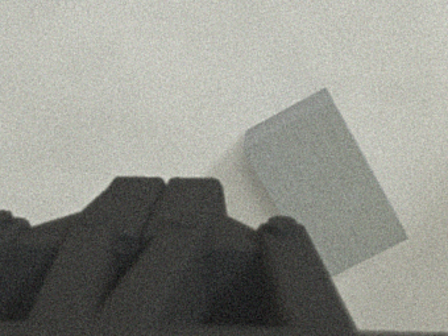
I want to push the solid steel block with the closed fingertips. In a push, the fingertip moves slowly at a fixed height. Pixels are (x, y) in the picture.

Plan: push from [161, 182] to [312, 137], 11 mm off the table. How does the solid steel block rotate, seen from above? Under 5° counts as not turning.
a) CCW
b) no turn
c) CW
c
